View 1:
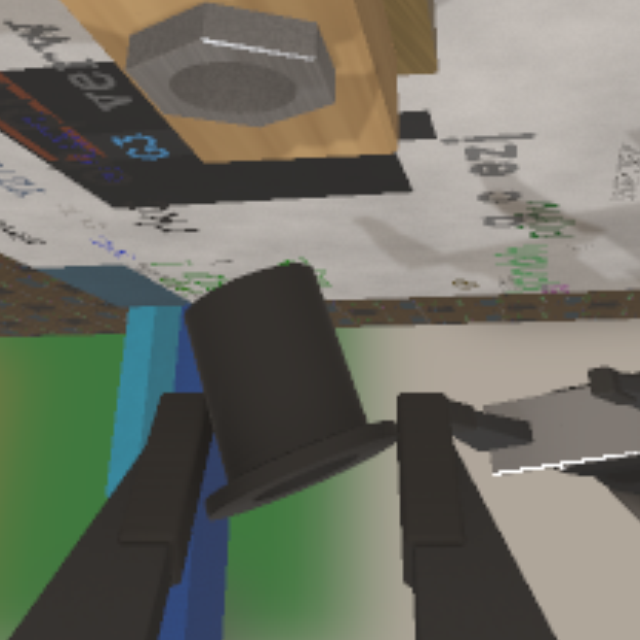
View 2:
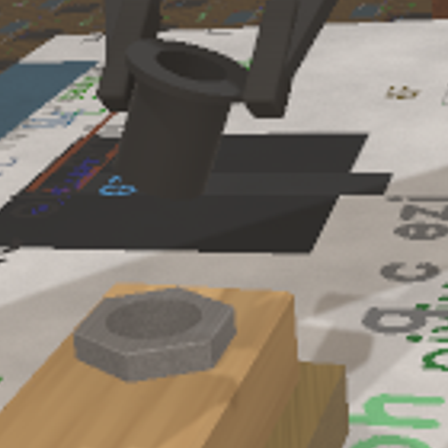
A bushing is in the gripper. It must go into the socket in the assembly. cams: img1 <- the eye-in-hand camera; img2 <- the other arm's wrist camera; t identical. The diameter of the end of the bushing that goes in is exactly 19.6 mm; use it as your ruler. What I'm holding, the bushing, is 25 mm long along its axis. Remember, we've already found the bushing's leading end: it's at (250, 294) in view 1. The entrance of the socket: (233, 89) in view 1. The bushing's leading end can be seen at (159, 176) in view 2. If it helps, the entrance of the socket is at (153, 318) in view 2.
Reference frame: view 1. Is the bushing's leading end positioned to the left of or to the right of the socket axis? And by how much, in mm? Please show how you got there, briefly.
Leading end at (250, 294), socket at (233, 89)
Gap along the axis ≈ 32.2 mm
Pushed straight in, it lands at (262, 88)
Its miss has a component of 28.6 px to the right
Scale that way ≈ 6.18 px/mm
Offset = 28.6 / 6.18 = 4.6 mm
Answer: right, 4.6 mm
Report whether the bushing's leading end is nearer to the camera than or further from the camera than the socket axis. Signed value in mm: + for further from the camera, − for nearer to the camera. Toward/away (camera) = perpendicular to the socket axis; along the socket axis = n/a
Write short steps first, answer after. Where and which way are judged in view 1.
View 1: leading end at (250, 294), socket at (233, 89)
View 2: leading end at (159, 176), socket at (153, 318)
Let g be the gap along the axis, d the offset away from view 1's camera, and s the offset to the right in view 1
s ≈ 4.6 mm
In view 1 it looks 29.1 mm out along the axis: 0.92 g + 0.4 d - 0.01 s = 29.1
In view 2 it looks 28.6 mm out along the axis: 0.91 g - 0.32 d - 0.25 s = 28.6
Solving: g = 32.2 mm, d = -1.3 mm
Answer: -1.3
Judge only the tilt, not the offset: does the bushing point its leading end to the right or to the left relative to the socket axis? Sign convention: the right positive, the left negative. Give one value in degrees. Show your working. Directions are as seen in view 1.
Leading end at (250, 294)
20 mm back along its center line: (295, 439)
If it were straight, that would be at (241, 451)
The difference has a component of 52.9 px to the right
At about 7.54 px/mm, that's 52.9 / 7.54 = 7.0 mm
Its rear end leans asin(7.0 / 20) = 20° that way, so its leading end points to the left
Answer: -20
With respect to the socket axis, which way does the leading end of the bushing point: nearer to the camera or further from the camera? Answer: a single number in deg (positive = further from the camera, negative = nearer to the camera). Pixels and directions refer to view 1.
6
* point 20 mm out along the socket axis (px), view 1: (224, 211)
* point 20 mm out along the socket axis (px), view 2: (144, 230)
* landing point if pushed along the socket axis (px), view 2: (174, 320)
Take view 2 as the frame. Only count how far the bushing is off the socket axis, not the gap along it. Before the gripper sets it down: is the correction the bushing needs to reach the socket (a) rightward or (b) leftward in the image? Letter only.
b
